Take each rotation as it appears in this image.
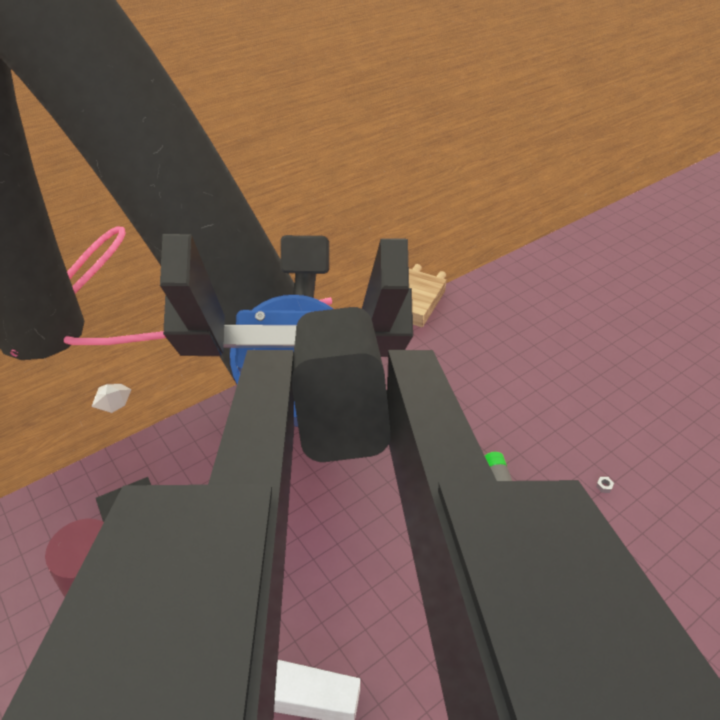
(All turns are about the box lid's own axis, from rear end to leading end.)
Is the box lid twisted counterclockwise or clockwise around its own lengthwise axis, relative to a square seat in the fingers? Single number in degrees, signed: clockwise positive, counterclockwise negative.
-7
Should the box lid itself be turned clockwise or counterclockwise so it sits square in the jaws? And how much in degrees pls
clockwise, 7 deg
